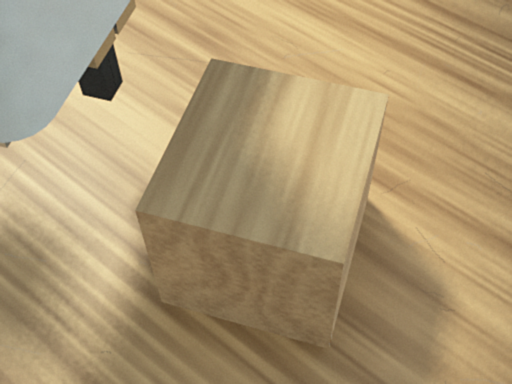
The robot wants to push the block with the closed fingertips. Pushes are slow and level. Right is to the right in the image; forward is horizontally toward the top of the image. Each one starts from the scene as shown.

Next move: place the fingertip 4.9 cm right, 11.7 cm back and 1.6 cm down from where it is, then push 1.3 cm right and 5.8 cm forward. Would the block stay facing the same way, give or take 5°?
Yes

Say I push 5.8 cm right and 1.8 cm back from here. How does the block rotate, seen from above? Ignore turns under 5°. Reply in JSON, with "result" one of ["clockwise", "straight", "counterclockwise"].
{"result": "clockwise"}
